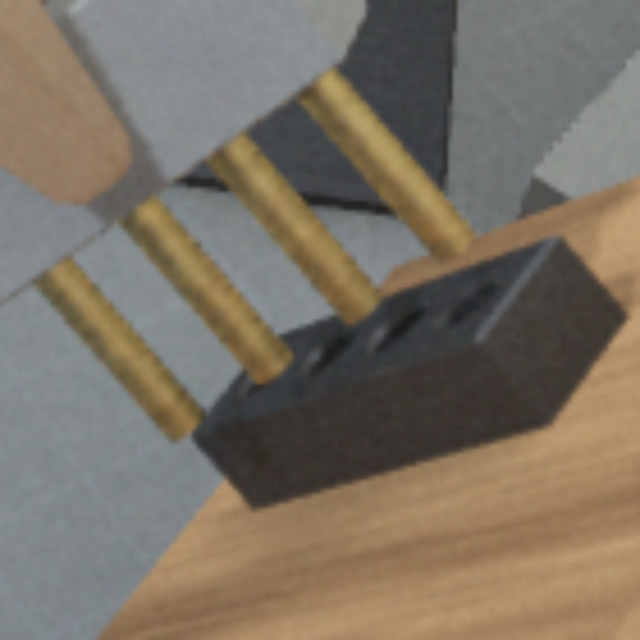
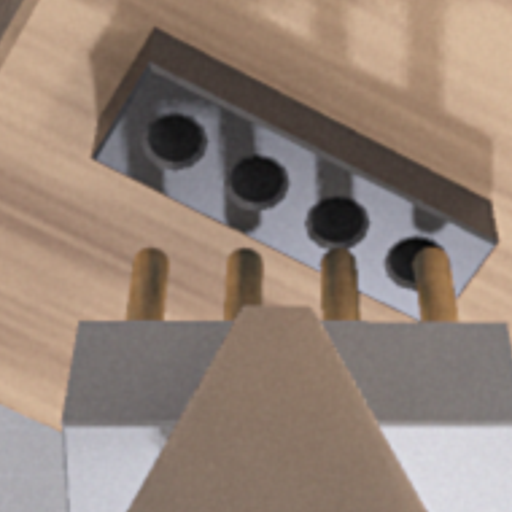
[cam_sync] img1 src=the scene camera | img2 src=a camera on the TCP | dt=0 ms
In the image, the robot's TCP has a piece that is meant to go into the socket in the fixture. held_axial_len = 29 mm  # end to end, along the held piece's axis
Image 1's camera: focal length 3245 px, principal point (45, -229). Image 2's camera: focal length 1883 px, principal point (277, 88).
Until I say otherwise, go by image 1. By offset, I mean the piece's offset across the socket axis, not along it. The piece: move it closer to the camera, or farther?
Farther
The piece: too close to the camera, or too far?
Too close
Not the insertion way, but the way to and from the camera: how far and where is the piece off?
3.6 mm too close to the camera
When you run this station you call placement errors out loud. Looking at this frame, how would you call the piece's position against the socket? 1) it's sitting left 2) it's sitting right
1
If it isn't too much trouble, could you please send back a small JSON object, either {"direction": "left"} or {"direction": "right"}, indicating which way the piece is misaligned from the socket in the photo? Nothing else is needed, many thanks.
{"direction": "left"}
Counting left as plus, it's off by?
2.3 mm
